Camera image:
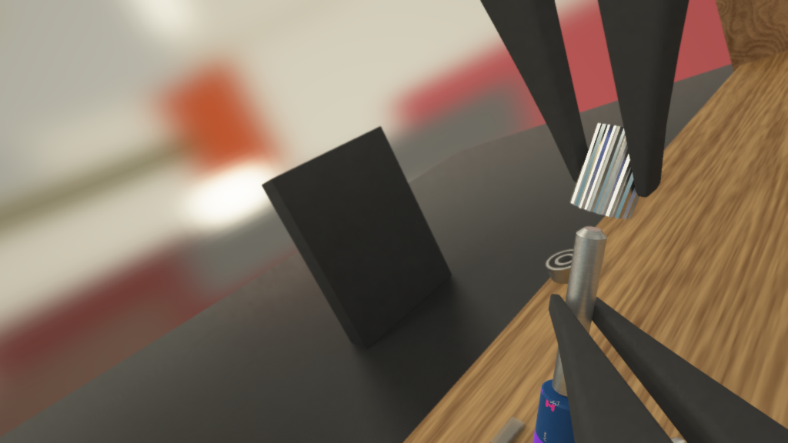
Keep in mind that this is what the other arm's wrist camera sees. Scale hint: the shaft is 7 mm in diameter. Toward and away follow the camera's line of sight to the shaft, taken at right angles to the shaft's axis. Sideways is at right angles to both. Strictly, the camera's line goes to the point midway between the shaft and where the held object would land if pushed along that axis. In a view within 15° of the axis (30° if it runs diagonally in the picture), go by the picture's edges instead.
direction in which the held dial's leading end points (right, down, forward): [-0.18, 0.93, 0.30]
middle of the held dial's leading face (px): (599, 209)
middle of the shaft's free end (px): (592, 228)
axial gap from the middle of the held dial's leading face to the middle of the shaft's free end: 4.8 mm
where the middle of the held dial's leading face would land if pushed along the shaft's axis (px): (596, 227)
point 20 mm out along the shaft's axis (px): (606, 147)
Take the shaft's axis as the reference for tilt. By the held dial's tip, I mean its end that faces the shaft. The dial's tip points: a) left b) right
a
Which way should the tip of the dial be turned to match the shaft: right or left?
Right
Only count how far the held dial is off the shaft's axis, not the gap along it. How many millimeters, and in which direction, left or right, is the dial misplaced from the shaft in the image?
0.9 mm, right
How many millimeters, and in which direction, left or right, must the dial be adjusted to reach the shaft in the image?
0.9 mm, left
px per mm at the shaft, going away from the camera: 1.1
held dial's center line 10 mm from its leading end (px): (614, 170)
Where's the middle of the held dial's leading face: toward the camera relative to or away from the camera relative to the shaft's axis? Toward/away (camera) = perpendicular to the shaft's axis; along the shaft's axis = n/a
away
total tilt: 10 degrees
